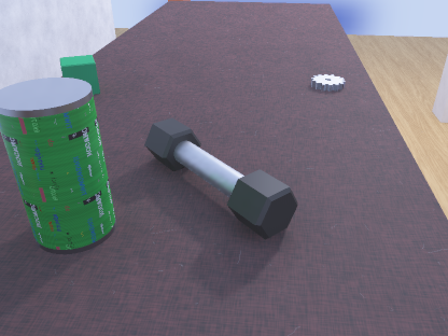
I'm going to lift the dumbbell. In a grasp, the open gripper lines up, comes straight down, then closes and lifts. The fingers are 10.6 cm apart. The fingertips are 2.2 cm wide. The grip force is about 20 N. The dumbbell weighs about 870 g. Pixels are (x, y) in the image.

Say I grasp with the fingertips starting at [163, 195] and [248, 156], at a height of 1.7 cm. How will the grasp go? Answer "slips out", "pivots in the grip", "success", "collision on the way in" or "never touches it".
success
